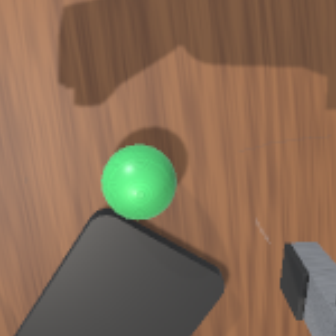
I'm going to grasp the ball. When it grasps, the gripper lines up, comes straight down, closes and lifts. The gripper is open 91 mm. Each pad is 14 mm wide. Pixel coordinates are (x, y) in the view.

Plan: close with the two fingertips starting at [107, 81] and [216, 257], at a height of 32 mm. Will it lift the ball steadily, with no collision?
No.
